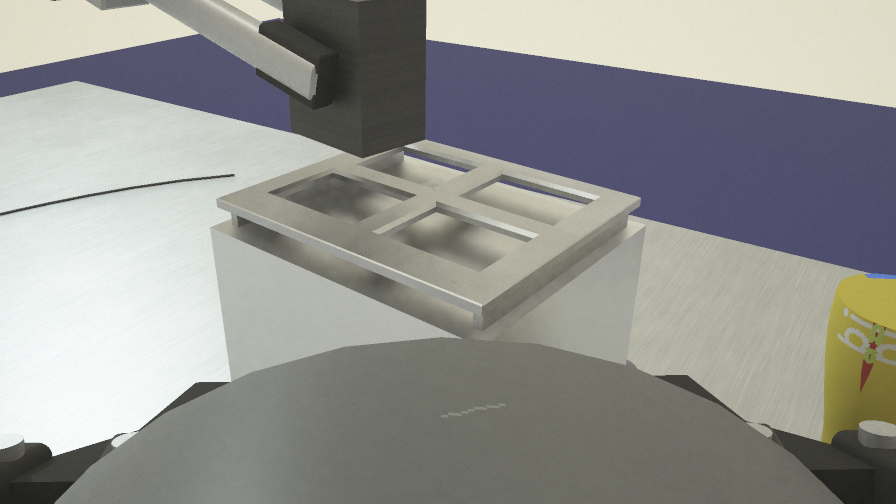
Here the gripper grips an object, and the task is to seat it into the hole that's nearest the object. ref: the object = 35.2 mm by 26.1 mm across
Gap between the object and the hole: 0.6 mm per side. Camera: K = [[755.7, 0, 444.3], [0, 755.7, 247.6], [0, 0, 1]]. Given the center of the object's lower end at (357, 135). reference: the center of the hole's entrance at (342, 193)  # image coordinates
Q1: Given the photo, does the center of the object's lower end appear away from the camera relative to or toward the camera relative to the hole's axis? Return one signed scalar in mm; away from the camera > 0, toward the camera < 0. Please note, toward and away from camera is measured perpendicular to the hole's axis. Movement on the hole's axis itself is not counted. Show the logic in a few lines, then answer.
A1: Lower end at (357, 135), hole at (342, 193)
Gap along the axis ≈ 17.6 mm
Pushed straight in, it lands at (359, 186)
Its miss has a component of 6.3 px away from the camera
Scale that way ≈ 1.15 px/mm
Offset = 6.3 / 1.15 = 5.5 mm
=> 5.5
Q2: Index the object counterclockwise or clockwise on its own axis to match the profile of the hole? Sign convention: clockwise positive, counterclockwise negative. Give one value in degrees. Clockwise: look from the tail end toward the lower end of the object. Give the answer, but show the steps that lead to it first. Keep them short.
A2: Across its lower end, its midline runs from (325, 144) to (387, 127)
Matched to the hole, that would run from (328, 145) to (385, 126)
So it's rolled about 6° clockwise
=> -6
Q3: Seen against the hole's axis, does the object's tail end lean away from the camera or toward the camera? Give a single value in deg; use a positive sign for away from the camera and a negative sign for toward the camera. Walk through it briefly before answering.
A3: Lower end at (357, 135)
30 mm back along its center line: (354, 40)
If it were straight, that would be at (353, 40)
The difference has a component of 0.1 px away from the camera
At about 0.67 px/mm, that's 0.1 / 0.67 = 0.1 mm
Its tail end leans asin(0.1 / 30) = 0° that way
=> 0
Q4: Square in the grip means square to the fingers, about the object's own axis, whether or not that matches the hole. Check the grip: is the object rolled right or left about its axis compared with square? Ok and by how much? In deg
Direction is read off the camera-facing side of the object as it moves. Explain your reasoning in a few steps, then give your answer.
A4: Across its lower end, its midline runs from (325, 144) to (387, 127)
Square in the fingers, that would run from (328, 145) to (385, 126)
So it's rolled about 6° left
=> 6 degrees left
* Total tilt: 1 degree
